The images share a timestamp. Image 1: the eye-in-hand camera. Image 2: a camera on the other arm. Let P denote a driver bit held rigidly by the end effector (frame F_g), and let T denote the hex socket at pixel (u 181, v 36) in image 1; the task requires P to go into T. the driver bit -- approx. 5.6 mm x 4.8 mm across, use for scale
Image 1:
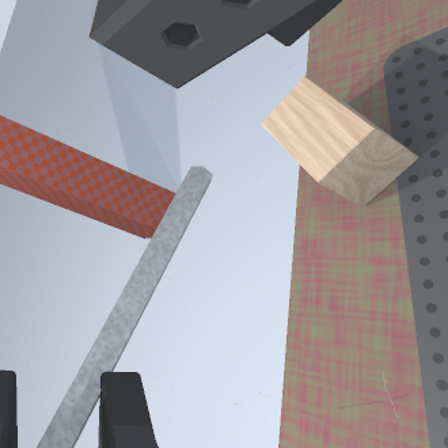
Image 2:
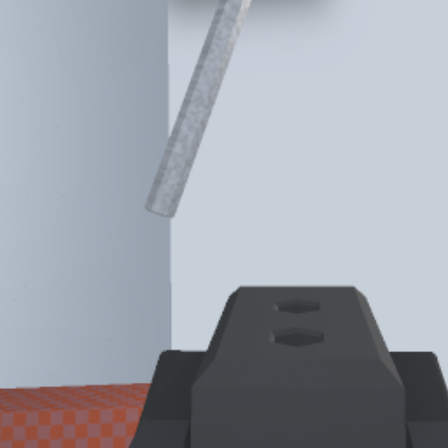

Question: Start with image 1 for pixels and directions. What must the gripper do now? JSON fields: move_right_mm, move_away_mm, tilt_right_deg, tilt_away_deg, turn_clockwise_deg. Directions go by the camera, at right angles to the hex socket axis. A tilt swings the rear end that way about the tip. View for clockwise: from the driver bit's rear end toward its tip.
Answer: {"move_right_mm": -6.7, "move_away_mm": -30.1, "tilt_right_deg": 18, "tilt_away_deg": 7, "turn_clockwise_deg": -21}
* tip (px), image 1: x=201, y=172
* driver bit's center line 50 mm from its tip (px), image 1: x=87, y=387
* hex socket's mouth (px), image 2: x=296, y=306
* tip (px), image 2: x=158, y=213
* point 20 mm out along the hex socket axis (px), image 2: x=296, y=165
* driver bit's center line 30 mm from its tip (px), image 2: x=215, y=56
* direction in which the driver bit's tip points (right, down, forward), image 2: [-0.31, 0.93, -0.19]
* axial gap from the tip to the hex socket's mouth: 10.6 mm
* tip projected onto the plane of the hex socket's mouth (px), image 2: x=157, y=275
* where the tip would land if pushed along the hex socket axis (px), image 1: x=205, y=131
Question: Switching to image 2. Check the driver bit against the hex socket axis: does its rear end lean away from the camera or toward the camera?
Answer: away
